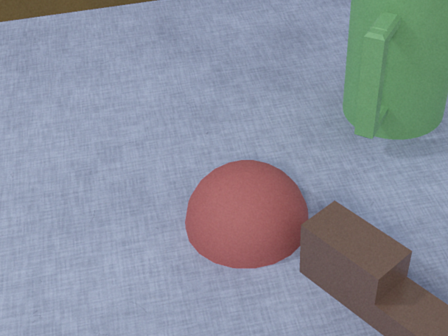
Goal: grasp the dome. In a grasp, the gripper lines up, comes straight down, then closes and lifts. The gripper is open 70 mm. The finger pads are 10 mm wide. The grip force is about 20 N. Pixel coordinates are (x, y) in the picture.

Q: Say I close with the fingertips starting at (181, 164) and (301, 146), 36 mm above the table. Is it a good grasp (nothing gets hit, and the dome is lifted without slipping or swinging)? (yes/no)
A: no
